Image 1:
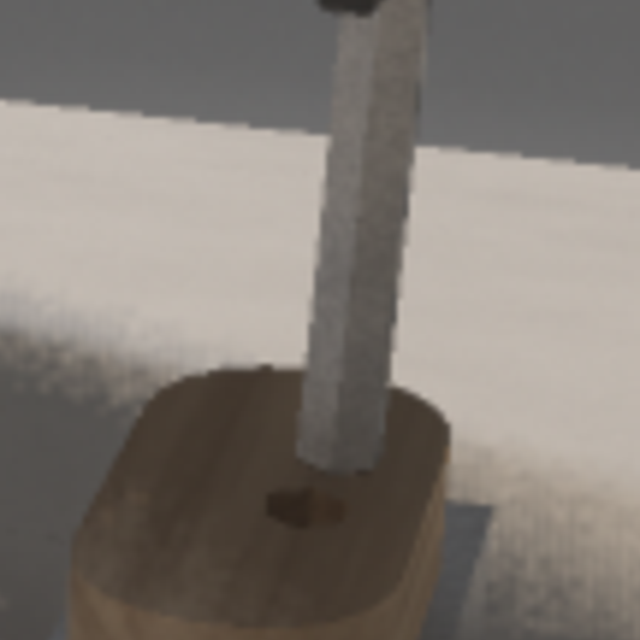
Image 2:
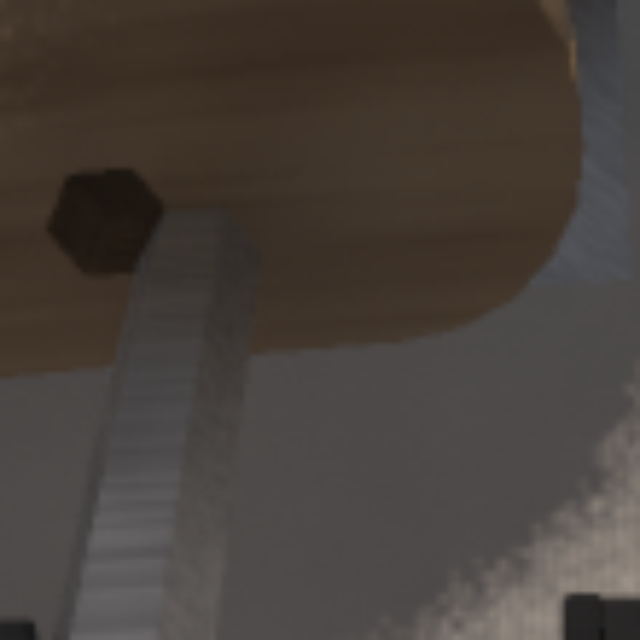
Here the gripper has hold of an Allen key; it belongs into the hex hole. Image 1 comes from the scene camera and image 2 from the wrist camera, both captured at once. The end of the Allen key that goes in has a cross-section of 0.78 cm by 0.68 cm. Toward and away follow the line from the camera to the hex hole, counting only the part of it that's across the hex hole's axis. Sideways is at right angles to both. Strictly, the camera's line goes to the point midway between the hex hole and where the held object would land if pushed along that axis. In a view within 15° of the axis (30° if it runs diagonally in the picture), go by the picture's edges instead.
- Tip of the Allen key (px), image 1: [338, 460]
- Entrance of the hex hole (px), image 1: [304, 507]
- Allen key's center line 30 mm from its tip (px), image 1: [373, 135]
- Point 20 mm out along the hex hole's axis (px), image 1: [318, 293]
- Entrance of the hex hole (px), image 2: [108, 223]
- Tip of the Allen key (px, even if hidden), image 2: [200, 254]
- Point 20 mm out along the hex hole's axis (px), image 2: [54, 371]
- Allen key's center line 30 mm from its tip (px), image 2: [153, 519]
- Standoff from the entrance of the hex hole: 2 mm
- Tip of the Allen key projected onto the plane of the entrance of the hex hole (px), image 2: [204, 240]
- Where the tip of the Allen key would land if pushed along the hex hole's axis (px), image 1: [336, 482]
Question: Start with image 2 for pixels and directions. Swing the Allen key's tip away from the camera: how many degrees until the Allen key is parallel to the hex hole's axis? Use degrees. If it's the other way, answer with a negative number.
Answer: 0.9
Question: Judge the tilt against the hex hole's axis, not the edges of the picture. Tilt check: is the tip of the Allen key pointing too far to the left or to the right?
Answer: left
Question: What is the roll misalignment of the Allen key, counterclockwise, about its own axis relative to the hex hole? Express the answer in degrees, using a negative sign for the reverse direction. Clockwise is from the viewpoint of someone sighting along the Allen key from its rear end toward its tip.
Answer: -2.1
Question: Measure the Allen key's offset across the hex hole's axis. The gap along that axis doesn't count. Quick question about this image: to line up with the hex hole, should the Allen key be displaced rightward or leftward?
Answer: It should be displaced leftward.
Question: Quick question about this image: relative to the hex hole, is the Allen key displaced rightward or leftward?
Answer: It's displaced rightward.
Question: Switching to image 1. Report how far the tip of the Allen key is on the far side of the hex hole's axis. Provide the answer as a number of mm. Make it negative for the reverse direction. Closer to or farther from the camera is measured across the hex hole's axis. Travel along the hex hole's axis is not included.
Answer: 6
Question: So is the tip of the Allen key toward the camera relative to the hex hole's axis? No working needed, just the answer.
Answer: No
